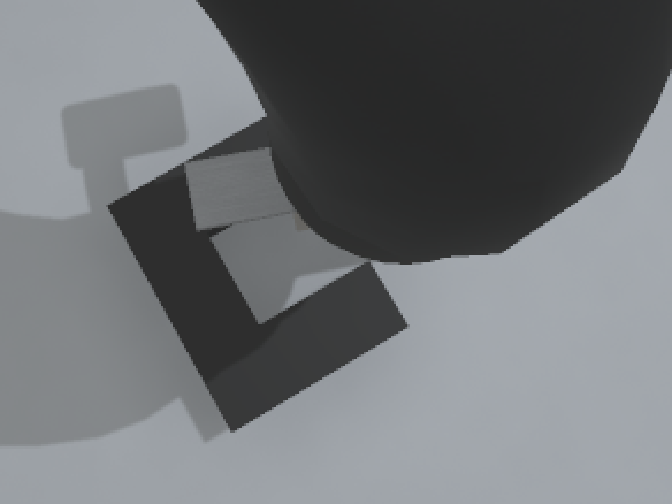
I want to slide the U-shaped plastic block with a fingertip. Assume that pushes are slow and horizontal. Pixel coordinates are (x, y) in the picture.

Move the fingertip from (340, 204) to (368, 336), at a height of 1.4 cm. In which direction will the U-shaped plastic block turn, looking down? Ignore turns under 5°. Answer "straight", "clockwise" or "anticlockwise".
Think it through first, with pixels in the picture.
In the picture, it goes mostly down.
The center of mass is at (244, 273).
The push's line passes right of the center of mass.
Pushing down, right of the center of mass, turns it clockwise.
Answer: clockwise
